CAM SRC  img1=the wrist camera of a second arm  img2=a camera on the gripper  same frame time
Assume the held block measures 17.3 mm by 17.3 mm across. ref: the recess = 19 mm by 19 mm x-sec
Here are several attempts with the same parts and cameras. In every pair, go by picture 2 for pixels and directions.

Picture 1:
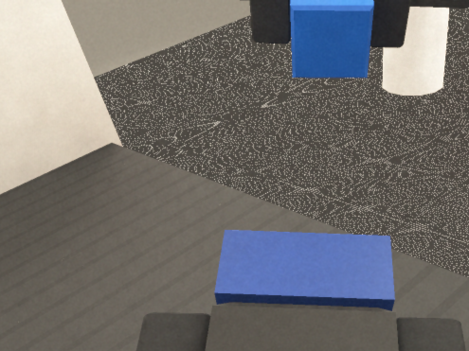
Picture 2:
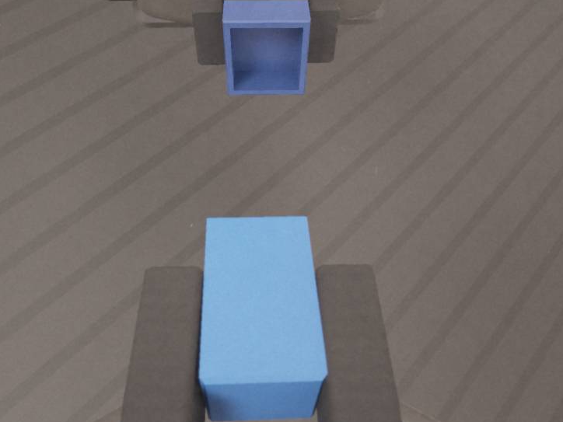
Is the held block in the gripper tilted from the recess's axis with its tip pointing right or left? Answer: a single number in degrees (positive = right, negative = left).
-1

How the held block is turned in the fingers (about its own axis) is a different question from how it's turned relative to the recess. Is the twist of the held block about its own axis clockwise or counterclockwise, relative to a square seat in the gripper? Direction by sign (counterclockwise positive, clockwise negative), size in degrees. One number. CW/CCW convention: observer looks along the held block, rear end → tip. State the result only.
-1

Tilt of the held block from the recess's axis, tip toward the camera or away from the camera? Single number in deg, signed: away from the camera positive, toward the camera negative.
+2

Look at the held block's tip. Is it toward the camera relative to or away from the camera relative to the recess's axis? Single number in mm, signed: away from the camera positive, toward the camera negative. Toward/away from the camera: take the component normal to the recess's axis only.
-1.4

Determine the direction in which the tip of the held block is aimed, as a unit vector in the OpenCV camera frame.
[-0.04, -0.77, 0.64]

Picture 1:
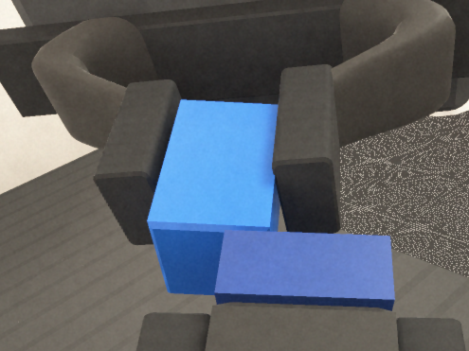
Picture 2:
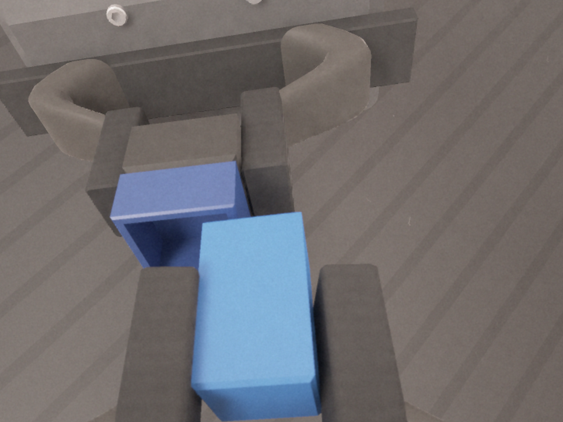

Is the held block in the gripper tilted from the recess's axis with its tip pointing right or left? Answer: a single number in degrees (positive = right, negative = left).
0

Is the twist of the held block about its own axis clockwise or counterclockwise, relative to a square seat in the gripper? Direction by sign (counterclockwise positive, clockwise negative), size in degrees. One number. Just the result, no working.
+9

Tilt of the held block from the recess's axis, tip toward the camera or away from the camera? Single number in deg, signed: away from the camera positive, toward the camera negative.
0

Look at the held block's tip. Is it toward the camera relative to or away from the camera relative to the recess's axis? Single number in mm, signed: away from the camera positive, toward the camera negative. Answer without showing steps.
-4.5

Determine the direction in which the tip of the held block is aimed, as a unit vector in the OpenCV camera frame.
[-0.02, -0.79, 0.61]

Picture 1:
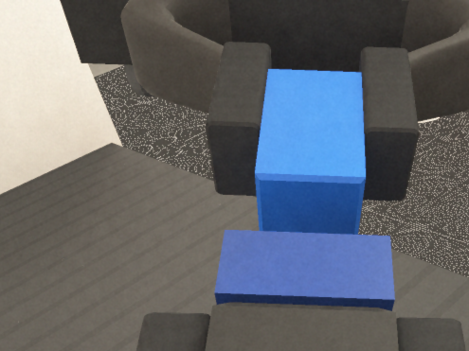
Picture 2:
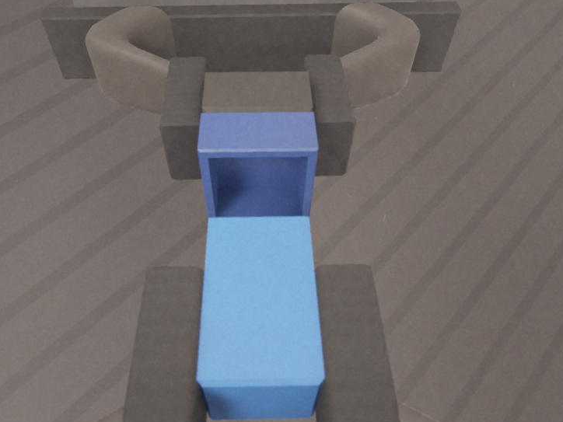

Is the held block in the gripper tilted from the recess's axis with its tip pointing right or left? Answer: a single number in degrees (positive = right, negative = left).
0

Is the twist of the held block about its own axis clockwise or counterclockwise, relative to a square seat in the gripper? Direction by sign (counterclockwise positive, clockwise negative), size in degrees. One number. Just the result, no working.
0

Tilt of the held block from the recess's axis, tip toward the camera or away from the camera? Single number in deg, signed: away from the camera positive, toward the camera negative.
0

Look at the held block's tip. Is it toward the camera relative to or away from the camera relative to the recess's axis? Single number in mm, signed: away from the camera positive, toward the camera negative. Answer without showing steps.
0.0

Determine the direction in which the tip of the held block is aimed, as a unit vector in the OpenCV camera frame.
[-0.02, -0.79, 0.61]
